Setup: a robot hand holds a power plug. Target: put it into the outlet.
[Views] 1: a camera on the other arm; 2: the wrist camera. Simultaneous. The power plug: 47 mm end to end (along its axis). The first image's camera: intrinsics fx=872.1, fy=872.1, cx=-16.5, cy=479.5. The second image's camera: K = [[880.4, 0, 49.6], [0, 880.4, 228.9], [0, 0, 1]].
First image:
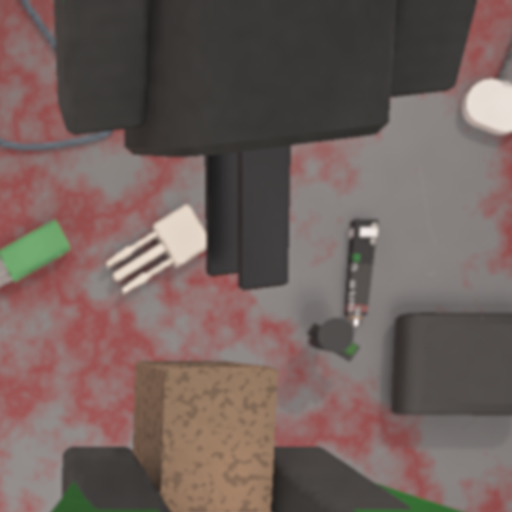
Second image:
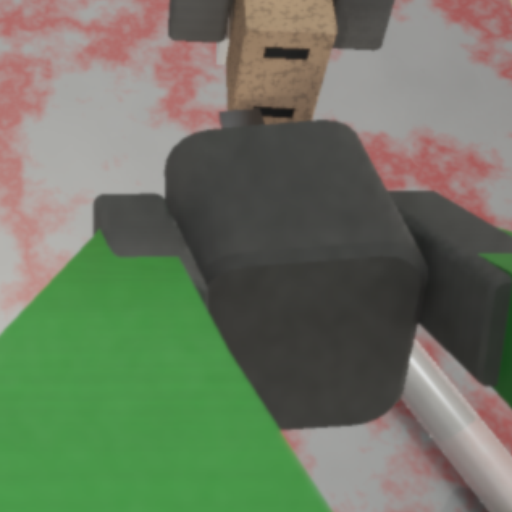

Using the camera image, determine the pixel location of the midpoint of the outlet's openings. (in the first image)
(200, 363)

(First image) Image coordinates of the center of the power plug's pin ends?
(245, 280)

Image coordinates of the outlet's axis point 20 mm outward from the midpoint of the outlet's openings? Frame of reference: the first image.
(206, 212)

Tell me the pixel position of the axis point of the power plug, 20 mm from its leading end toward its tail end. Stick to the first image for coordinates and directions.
(245, 127)

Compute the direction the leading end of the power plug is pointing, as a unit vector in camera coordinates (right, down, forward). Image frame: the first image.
[0.11, 0.92, 0.37]

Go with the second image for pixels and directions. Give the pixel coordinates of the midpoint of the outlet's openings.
(279, 83)

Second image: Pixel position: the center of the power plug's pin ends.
(237, 146)

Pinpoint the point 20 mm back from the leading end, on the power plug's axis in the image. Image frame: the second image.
(260, 220)

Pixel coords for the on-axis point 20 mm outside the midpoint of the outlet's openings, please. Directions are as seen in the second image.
(287, 169)

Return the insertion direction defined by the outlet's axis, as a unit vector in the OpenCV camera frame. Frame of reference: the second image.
[0.11, -0.76, 0.64]

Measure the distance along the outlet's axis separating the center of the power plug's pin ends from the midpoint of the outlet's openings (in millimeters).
11.4 mm

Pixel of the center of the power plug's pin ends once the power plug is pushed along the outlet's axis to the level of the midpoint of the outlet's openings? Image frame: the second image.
(235, 100)

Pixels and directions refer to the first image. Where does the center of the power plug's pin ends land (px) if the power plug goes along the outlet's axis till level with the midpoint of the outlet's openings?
(241, 362)

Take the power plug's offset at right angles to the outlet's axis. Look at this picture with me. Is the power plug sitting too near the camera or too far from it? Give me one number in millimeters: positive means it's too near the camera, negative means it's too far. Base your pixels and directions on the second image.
-2.6 mm

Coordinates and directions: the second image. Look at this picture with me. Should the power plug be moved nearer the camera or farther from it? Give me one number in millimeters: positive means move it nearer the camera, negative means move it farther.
+2.6 mm

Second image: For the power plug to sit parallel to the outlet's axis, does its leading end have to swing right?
yes

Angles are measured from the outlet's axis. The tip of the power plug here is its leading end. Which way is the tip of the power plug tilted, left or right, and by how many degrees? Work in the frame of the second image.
Left, 9 degrees

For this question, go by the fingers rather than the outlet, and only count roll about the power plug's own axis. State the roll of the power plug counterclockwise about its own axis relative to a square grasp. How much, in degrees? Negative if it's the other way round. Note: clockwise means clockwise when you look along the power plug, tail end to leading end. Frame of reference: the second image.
+5

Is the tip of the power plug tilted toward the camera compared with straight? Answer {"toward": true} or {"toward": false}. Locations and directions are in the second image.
{"toward": false}

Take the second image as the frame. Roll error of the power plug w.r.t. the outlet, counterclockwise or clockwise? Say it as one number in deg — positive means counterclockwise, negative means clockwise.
+5

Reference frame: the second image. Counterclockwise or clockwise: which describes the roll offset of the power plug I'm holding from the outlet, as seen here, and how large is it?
Counterclockwise, 5°.

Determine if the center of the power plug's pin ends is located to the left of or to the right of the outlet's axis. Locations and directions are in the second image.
left

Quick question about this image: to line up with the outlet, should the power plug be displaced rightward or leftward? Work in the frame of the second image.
It should be displaced rightward.

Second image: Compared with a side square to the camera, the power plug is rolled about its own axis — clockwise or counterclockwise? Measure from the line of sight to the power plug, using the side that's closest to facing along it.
clockwise
